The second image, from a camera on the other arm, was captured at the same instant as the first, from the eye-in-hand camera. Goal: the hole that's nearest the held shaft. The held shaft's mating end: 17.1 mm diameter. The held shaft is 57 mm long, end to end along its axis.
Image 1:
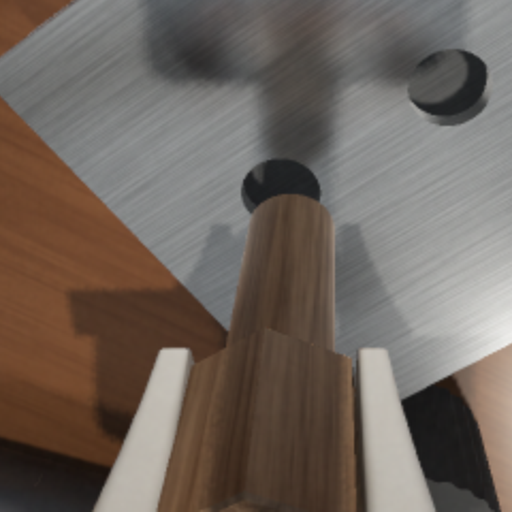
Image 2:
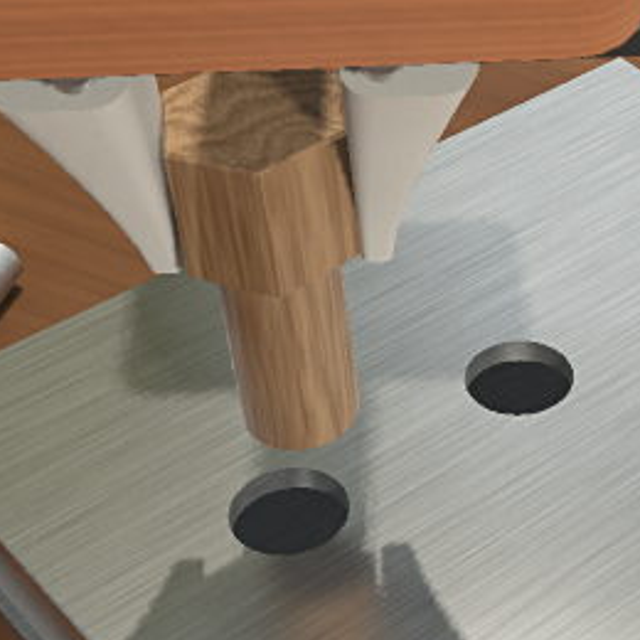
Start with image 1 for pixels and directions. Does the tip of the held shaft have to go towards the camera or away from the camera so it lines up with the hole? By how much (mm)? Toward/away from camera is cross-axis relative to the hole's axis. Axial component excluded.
Away, 4.3 mm

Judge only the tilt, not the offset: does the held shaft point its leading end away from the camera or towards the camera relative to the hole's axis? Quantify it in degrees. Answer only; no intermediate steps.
Towards, 2.8 deg

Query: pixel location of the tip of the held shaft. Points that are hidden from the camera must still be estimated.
(292, 225)

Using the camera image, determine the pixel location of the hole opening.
(280, 193)

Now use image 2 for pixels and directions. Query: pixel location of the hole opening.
(289, 510)

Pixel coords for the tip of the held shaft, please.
(302, 413)

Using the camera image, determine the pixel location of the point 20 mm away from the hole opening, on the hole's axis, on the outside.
(276, 416)

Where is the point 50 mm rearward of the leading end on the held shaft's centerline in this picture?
(259, 153)

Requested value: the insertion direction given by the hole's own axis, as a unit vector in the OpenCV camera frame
[-0.06, 0.77, 0.63]

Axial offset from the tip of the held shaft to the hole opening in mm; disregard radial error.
16.5 mm

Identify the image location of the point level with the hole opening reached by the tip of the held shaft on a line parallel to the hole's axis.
(311, 489)

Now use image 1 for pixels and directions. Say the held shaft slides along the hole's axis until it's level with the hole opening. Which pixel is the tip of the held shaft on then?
(295, 178)
